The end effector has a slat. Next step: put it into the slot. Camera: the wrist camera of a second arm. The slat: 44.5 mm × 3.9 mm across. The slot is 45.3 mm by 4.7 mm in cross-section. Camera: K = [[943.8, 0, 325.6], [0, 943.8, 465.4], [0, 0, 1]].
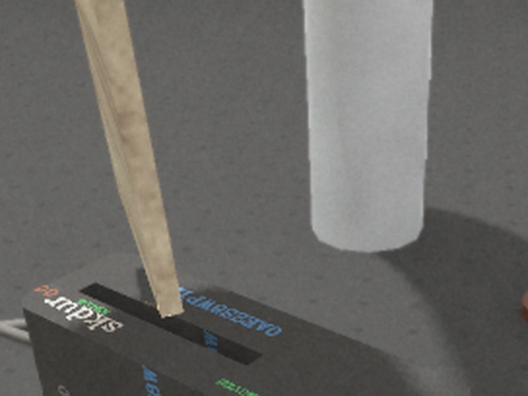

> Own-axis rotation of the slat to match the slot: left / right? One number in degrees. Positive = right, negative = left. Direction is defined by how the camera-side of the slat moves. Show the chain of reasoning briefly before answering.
Across its lower end, its midline runs from (138, 249) to (158, 244)
Matched to the slot, that would run from (140, 252) to (155, 242)
So it's rolled about 34° left
Answer: 34

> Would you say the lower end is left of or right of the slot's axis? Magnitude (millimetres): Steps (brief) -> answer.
Lower end at (148, 247), slot at (165, 321)
Gap along the axis ≈ 12.6 mm
Pushed straight in, it lands at (157, 307)
Its miss has a component of 6.6 px left
Scale that way ≈ 5.3 px/mm
Offset = 6.6 / 5.3 = 1.2 mm
Answer: Left, 1.2 mm

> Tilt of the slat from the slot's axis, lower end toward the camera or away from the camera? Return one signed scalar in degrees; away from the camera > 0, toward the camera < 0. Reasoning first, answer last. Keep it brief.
Lower end at (148, 247)
30 mm back along its center line: (114, 88)
If it were straight, that would be at (124, 78)
The difference has a component of 6.9 px toward the camera
At about 1.84 px/mm, that's 6.9 / 1.84 = 3.8 mm
Its upper end leans asin(3.8 / 30) = 7° that way, so its lower end points away from the camera
Answer: 7

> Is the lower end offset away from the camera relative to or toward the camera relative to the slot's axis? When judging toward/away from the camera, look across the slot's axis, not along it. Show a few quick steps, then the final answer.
Lower end at (148, 247), slot at (165, 321)
Gap along the axis ≈ 12.6 mm
Pushed straight in, it lands at (157, 307)
Its miss has a component of 14.3 px away from the camera
Scale that way ≈ 2.57 px/mm
Offset = 14.3 / 2.57 = 5.6 mm
Answer: Away

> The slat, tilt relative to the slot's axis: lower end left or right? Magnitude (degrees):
Right, 3°

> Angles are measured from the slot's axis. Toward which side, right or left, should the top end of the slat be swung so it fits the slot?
right

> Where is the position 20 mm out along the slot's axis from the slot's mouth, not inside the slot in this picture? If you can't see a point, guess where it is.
(151, 221)

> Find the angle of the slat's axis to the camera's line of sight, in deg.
58°

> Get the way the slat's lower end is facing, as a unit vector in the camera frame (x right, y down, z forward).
[0.05, 0.69, 0.72]

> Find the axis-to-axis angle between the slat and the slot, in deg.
8°
